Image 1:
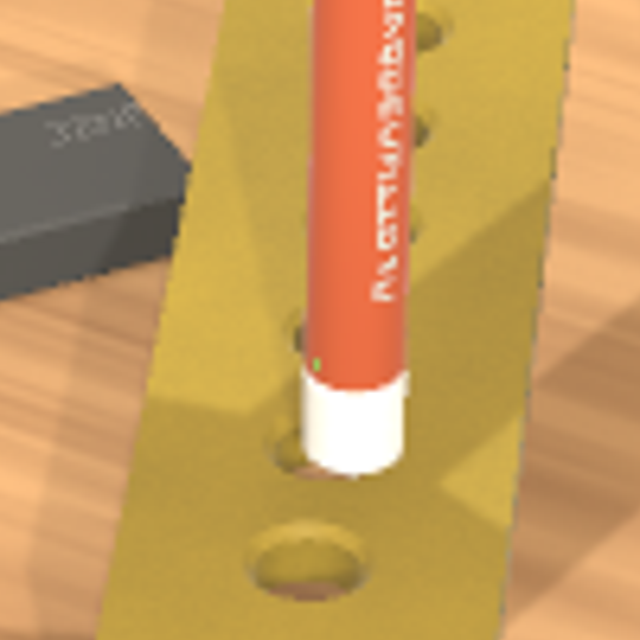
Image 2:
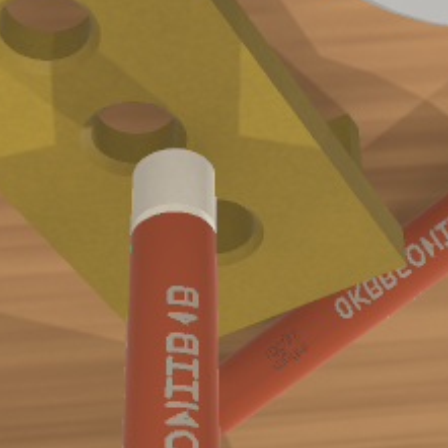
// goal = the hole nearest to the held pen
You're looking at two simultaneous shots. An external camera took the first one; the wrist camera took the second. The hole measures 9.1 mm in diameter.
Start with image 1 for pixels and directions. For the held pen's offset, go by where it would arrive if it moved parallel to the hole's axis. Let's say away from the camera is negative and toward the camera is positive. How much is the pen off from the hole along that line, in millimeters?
+4.3 mm
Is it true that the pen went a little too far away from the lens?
No
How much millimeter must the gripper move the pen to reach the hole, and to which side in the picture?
2.2 mm to the left
